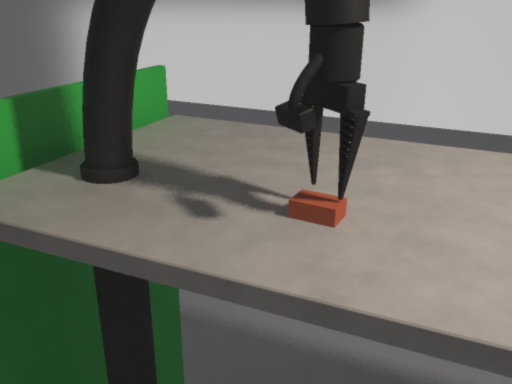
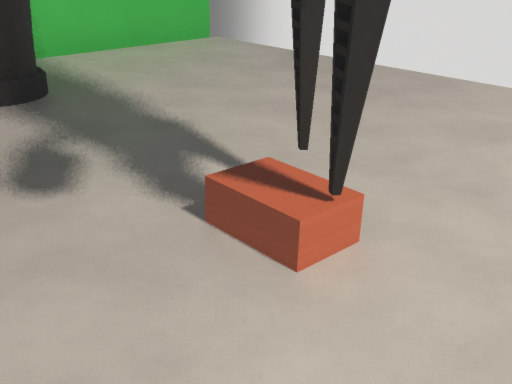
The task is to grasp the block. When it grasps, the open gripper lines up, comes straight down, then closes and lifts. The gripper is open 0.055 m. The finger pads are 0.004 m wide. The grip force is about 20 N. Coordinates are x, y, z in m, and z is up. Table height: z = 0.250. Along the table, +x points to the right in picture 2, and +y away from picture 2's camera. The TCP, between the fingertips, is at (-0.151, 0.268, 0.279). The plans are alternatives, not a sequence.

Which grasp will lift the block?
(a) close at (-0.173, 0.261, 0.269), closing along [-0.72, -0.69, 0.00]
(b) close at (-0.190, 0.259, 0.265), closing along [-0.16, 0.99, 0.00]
(a)

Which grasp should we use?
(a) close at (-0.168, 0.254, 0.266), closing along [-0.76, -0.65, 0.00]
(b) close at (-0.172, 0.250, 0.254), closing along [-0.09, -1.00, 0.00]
(a)

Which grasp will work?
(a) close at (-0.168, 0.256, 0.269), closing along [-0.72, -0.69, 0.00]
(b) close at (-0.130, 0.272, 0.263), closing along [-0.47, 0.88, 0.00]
(a)

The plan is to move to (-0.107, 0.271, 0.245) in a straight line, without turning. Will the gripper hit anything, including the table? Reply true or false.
true

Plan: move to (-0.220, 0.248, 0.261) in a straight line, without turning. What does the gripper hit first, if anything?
The block

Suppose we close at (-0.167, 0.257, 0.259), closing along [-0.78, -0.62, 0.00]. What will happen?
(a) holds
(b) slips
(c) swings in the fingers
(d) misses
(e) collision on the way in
a
